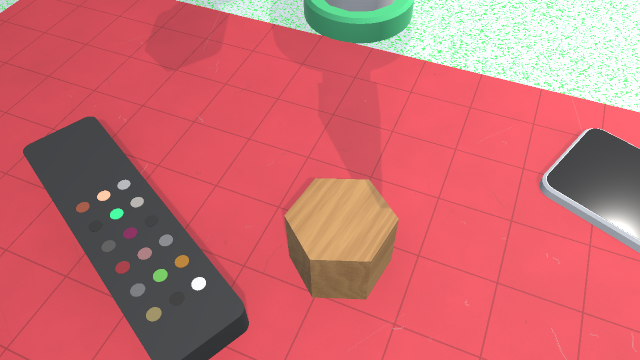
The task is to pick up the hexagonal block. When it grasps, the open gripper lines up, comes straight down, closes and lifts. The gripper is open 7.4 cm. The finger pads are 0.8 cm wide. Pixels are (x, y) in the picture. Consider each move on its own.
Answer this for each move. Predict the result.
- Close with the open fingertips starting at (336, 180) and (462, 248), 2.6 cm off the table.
A finger catches its edge, and pushes it aside.
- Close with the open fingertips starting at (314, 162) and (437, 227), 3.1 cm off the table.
A finger catches its edge, and pushes it aside.
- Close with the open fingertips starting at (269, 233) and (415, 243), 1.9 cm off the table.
It's held firmly, and lifts cleanly.
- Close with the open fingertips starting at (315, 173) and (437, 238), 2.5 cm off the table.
It slips out as the fingers close.
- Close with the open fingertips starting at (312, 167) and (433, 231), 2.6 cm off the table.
It slips out as the fingers close.
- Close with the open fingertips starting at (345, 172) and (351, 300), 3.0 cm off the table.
It's held firmly, and lifts cleanly.
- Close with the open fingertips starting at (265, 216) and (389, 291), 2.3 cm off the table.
It's held firmly, and lifts cleanly.
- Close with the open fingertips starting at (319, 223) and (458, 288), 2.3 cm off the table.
A finger hits the hexagonal block on the way in.
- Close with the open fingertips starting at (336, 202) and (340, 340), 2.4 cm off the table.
A finger hits the hexagonal block on the way in.
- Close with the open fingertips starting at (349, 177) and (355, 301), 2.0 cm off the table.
It's held firmly, and lifts cleanly.
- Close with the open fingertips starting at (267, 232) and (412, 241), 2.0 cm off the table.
It's held firmly, and lifts cleanly.
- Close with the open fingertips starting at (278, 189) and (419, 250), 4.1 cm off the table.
The fingers miss it, and close on air.
